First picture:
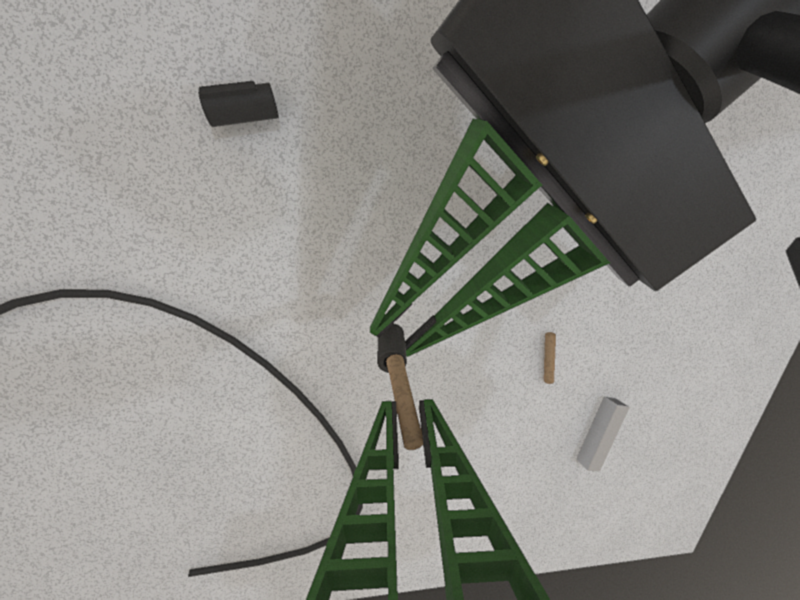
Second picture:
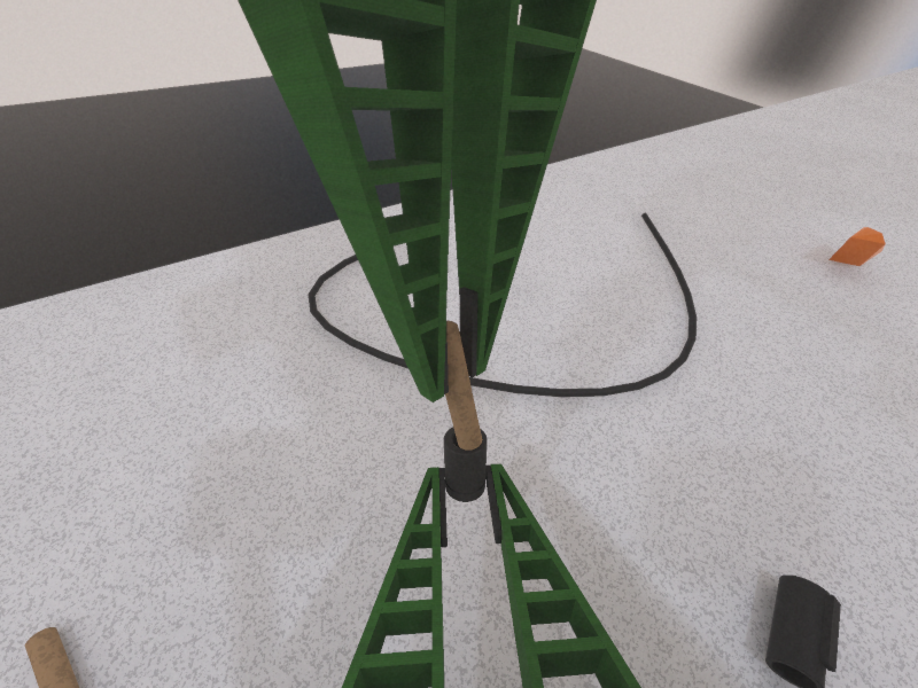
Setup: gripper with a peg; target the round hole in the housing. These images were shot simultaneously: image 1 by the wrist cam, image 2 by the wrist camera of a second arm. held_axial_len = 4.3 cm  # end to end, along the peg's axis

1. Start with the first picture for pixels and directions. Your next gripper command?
Tilt the peg's rear end 8° to the left and 7° toward the viewer, pivoting on its tip. Move the peg 1.4 mm to the left and 3.5 mm away from the viewer. Then slide it straight in.
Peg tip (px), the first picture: (394, 359)
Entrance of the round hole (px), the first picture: (392, 362)
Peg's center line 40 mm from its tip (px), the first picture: (412, 438)
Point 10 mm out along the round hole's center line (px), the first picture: (392, 377)
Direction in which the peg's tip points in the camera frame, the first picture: [-0.18, -0.61, 0.77]
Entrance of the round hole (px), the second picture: (465, 438)
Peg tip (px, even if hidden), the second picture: (470, 441)
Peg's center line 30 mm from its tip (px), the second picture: (452, 366)
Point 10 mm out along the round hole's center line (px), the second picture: (465, 415)
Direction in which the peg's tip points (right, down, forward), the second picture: [0.18, 0.84, 0.51]
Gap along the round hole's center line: 1.7 mm
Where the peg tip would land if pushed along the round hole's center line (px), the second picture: (470, 445)
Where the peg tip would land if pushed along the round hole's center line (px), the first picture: (394, 357)
